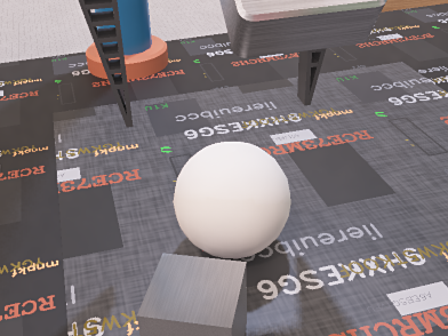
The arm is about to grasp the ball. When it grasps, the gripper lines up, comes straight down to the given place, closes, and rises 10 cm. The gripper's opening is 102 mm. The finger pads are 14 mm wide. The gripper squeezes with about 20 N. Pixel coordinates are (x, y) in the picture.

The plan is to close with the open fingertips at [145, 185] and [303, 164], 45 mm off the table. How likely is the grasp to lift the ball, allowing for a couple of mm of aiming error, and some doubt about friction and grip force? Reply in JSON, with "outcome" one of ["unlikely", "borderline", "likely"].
{"outcome": "likely"}
